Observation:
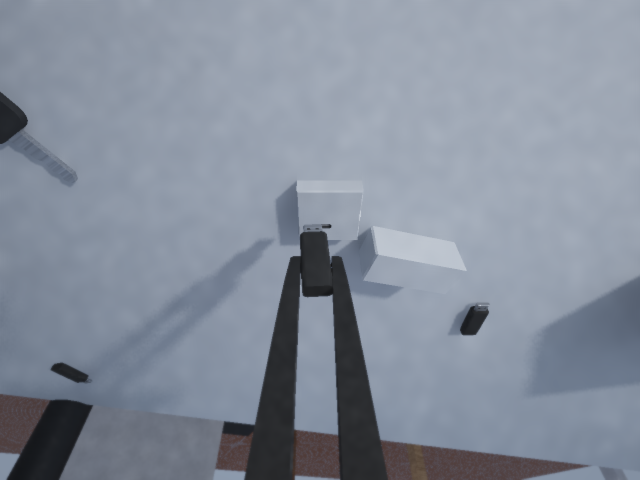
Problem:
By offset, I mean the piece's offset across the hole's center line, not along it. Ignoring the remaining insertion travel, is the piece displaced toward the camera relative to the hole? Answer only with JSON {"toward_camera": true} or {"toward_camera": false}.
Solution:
{"toward_camera": true}
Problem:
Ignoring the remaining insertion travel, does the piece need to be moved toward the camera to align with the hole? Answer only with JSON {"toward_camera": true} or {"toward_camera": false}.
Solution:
{"toward_camera": false}
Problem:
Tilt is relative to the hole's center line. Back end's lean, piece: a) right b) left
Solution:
a
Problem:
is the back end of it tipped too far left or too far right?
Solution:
right
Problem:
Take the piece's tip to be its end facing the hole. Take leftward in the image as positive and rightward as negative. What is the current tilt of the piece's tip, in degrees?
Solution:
3.4°
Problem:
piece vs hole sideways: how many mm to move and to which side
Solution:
4.5 mm, right
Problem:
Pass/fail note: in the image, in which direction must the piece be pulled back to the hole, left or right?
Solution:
Right
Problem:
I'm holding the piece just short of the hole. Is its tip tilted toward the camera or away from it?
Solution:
Away from the camera.
